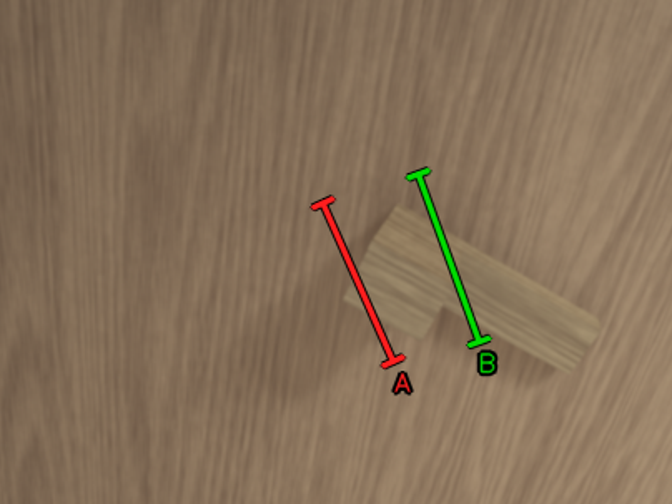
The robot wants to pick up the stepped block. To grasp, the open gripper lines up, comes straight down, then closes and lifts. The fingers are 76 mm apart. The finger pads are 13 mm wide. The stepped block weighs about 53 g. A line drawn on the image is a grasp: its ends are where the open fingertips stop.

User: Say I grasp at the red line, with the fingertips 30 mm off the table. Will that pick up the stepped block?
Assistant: No
